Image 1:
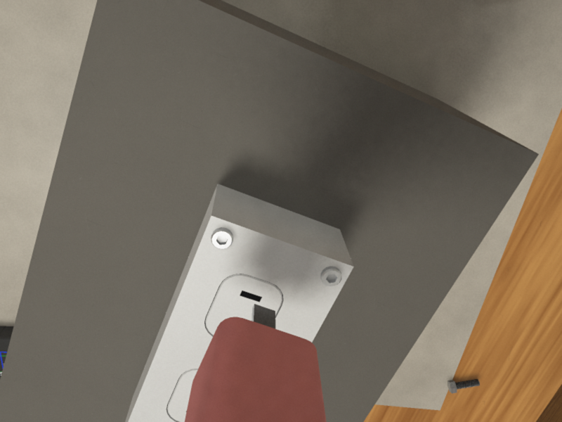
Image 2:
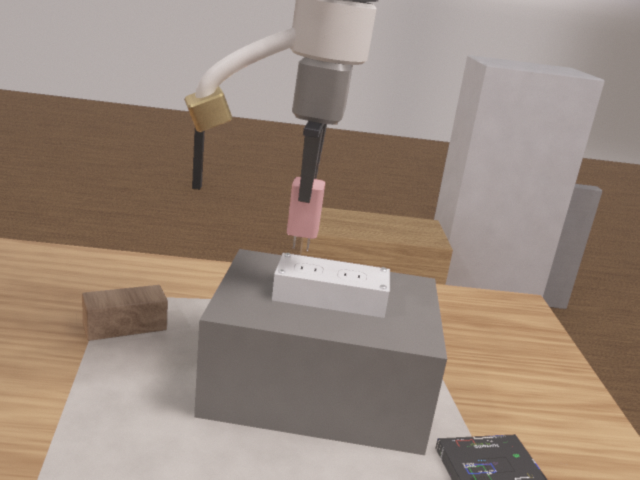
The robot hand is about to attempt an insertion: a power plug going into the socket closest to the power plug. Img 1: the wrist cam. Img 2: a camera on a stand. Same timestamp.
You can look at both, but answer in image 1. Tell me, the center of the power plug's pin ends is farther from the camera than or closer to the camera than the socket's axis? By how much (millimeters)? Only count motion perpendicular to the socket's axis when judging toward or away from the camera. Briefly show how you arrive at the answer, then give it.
Image 1: tip at (255, 325), socket at (243, 311)
Image 2: tip at (300, 248), socket at (308, 268)
Let g be the gap along the axis, d the offset away from image 1's camera, and s the offset to the right in image 1
s ≈ 3.6 mm
In image 1 it looks 3.9 mm out along the axis: 0.58 g + 0.81 d - 0.02 s = 3.9
In image 2 it looks 17.7 mm out along the axis: 0.9 g + 0.13 d + 0.41 s = 17.7
Solving: g = 19.3 mm, d = -8.9 mm
Answer: Closer, 8.9 mm
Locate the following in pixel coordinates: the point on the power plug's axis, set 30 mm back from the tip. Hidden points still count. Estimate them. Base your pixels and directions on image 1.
(251, 409)
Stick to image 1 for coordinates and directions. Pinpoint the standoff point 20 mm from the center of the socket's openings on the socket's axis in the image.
(242, 353)
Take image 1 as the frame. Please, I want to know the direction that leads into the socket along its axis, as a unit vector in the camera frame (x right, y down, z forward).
[-0.05, -0.40, 0.91]
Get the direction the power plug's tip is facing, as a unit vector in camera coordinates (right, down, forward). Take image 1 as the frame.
[-0.02, -0.41, 0.91]
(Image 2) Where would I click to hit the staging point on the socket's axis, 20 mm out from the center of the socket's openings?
(311, 249)
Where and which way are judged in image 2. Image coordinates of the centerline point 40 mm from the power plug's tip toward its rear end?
(305, 208)
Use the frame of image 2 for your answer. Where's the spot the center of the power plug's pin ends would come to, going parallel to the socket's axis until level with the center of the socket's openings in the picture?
(298, 267)
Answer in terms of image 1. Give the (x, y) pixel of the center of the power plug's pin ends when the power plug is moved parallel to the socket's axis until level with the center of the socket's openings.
(255, 288)
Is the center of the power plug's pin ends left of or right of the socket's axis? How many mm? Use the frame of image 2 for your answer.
Left, 9.6 mm
